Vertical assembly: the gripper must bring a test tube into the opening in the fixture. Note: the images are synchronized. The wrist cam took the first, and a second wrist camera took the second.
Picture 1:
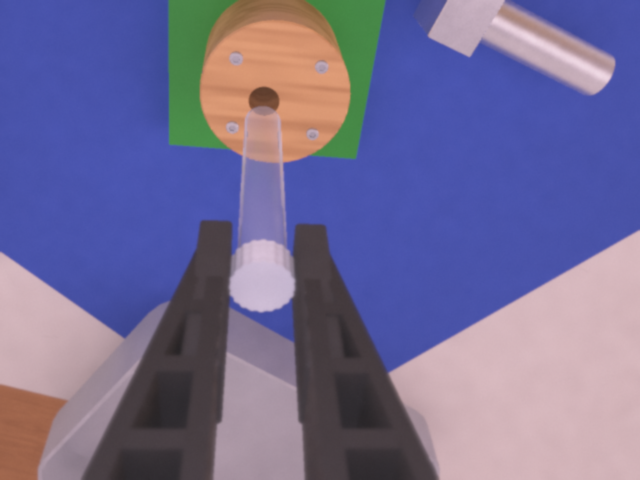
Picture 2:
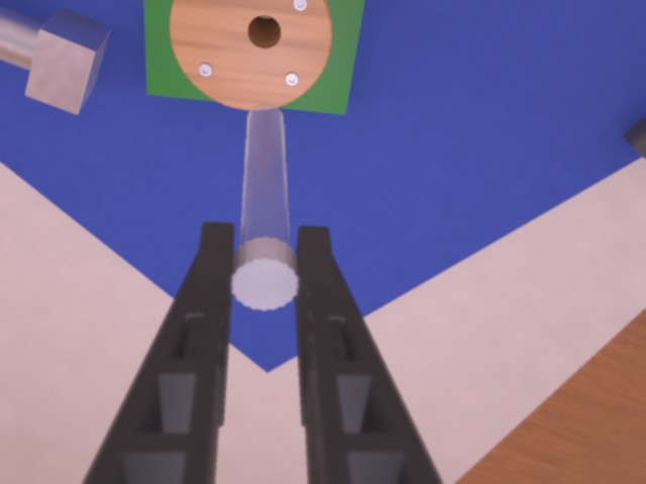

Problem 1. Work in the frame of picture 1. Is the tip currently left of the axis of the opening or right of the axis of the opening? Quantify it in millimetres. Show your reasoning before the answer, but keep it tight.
Tip at [262, 121], opening at [264, 101]
Gap along the axis ≈ 44.6 mm
Pushed straight in, it lands at [261, 70]
Its miss has a component of 1.9 px left
Scale that way ≈ 2.66 px/mm
Offset = 1.9 / 2.66 = 0.7 mm
Answer: Left, 0.7 mm
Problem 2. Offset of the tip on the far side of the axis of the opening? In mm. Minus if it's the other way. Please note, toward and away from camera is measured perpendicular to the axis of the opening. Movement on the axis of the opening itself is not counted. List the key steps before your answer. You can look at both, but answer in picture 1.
Picture 1: tip at [262, 121], opening at [264, 101]
Picture 2: tip at [265, 119], opening at [264, 32]
Let g be the gap along the axis, d the offset away from picture 1's camera, and s the offset to the right in picture 1
s ≈ -0.7 mm
In picture 1 it looks 6.2 mm out along the axis: 0.39 g + 0.92 d = 6.2
In picture 2 it looks 25.4 mm out along the axis: 0.31 g - 0.95 d + 0.09 s = 25.4
Solving: g = 44.7 mm, d = -12.2 mm
Answer: -12.2
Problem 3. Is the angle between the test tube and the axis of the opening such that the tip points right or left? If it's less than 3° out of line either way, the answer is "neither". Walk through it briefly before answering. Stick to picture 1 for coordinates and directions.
Tip at [262, 121]
50 mm back along its center line: [262, 209]
If it were straight, that would be at [265, 207]
The difference has a component of 3.4 px left
At about 4.04 px/mm, that's 3.4 / 4.04 = 0.8 mm
Its rear end leans asin(0.8 / 50) = 1° that way, so its tip points right
Answer: neither
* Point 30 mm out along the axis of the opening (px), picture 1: [265, 136]
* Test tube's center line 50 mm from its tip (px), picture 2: [265, 207]
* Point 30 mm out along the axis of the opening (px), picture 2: [262, 63]
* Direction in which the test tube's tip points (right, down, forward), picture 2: [-0.07, -0.59, 0.80]
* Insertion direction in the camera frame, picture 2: [-0.06, -0.60, 0.80]
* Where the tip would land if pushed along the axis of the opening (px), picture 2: [267, 65]
